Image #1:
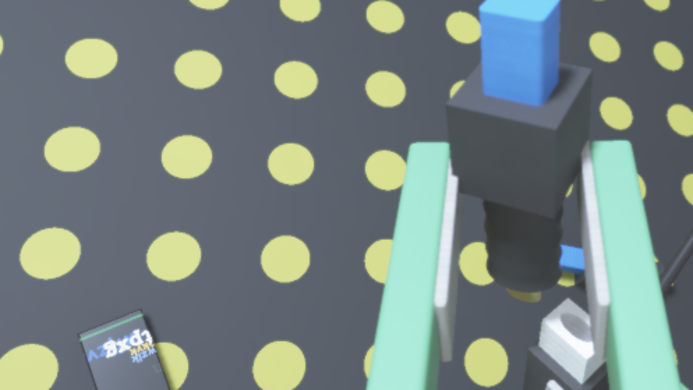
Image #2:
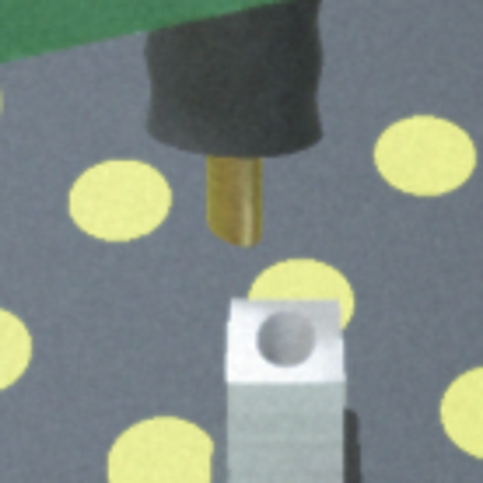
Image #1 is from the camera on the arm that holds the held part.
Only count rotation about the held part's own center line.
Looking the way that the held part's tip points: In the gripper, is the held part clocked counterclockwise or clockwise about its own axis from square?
clockwise

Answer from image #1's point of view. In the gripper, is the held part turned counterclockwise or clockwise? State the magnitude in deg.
clockwise, 22°

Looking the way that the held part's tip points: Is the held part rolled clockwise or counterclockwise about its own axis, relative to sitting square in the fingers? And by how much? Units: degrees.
clockwise, 22°
